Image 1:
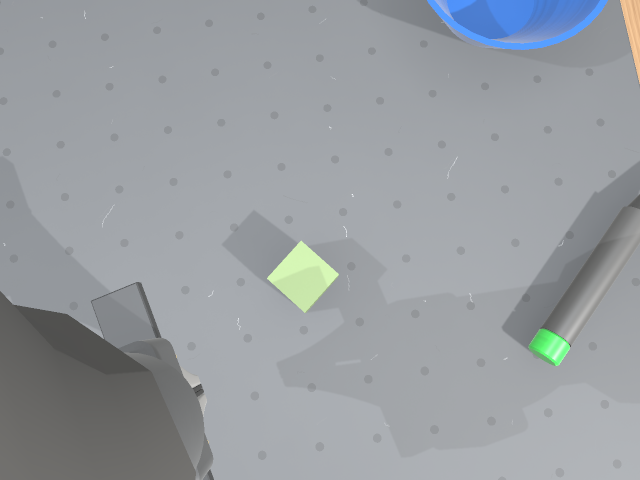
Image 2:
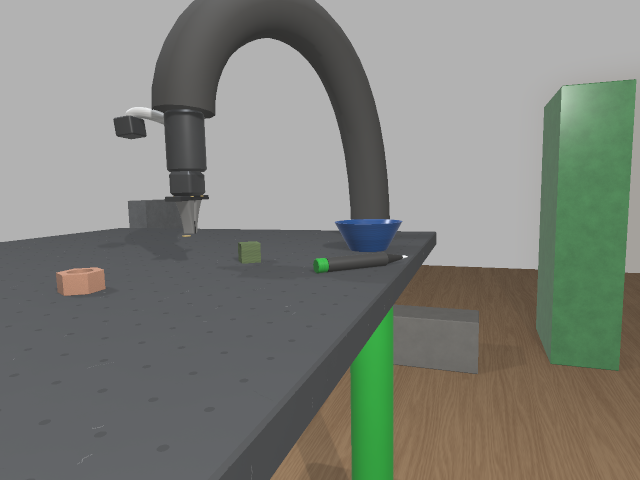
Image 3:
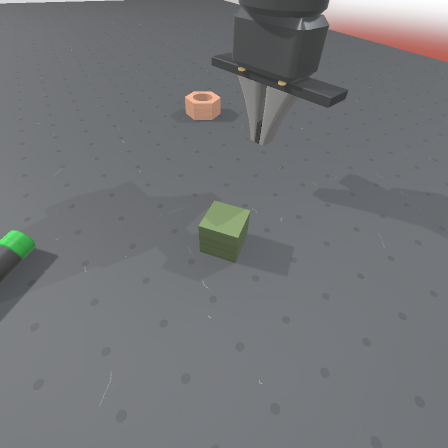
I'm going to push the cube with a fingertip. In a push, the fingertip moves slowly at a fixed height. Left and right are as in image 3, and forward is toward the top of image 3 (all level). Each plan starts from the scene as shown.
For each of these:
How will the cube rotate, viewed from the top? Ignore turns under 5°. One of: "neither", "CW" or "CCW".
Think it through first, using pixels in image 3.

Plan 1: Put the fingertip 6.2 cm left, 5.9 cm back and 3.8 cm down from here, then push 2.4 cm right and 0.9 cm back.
Center of mass: (224, 231)
Path: (178, 225) to (211, 235)
The line of the push goes through the center of mass.
That leaves almost no lever to turn it.
Answer: neither

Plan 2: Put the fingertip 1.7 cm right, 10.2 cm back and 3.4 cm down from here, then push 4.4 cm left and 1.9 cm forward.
Center of mass: (224, 231)
Path: (298, 274) to (227, 249)
Looking along the push, its line passes 1.1 cm left of the center of mass.
Pushing on the left turns it clockwise.
Answer: CW
